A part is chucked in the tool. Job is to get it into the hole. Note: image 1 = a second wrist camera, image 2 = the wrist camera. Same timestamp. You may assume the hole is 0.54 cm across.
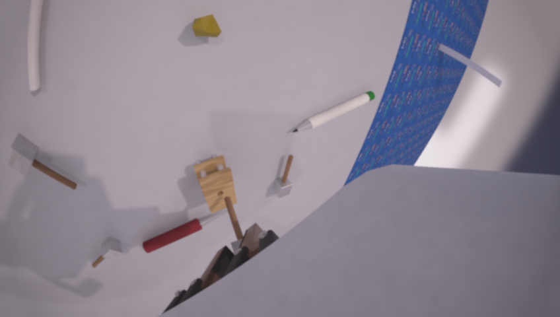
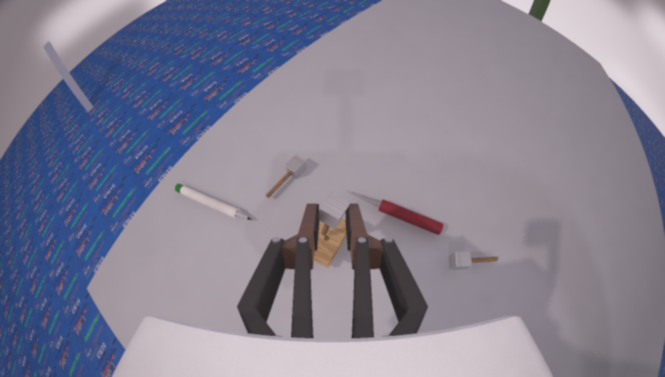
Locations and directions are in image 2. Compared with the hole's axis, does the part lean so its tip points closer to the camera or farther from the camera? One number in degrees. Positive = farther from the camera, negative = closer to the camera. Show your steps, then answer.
Tip at (323,233)
50 mm back along its center line: (333,210)
If it were straight, that would be at (321,209)
The difference has a component of 1.0 px closer to the camera
At about 1.3 px/mm, that's 1.0 / 1.3 = 0.8 mm
Its back end leans asin(0.8 / 50) = 1° that way, so its tip points farther from the camera
Answer: 1
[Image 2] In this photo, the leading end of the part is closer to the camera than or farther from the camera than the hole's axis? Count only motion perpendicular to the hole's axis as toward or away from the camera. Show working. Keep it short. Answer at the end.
Image 2: tip at (323,233), hole at (326,238)
Image 1: tip at (226,197), hole at (220,193)
Let g be the gap along the axis, d the offset away from image 2's camera, and s the offset to the right in image 2
s ≈ -2.2 mm
In image 2 it looks 4.3 mm out along the axis: 0.31 g + 0.95 d + 0.01 s = 4.3
In image 1 it looks 5.3 mm out along the axis: 0.81 g + 0.52 d + 0.27 s = 5.3
Solving: g = 5.5 mm, d = 2.8 mm
Answer: farther
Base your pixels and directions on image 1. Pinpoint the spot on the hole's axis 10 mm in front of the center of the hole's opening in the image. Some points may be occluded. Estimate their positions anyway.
(225,202)
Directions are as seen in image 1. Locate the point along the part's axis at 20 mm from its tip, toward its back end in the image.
(234,219)
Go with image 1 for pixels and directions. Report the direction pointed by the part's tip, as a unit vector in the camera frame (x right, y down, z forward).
[-0.39, -0.72, 0.57]
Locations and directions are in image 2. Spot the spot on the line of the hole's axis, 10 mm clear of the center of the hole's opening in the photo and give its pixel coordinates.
(326,234)
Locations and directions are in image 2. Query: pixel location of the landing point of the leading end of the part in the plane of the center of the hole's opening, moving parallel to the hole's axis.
(324,235)
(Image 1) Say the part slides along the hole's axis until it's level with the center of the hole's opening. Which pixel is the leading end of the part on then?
(224,192)
